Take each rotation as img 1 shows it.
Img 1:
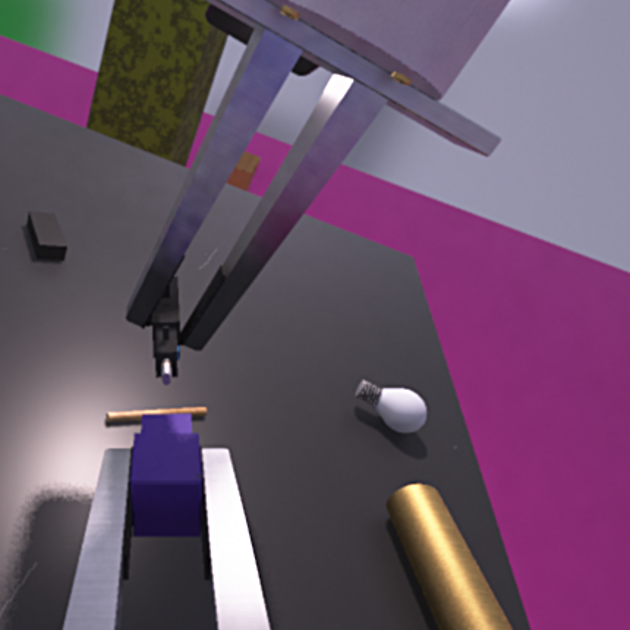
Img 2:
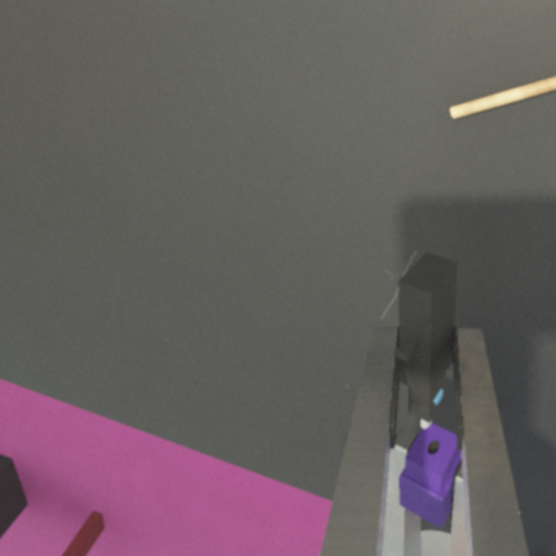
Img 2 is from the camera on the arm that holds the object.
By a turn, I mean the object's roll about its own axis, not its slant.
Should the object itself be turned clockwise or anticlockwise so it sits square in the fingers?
Clockwise

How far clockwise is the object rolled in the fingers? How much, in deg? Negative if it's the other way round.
-28
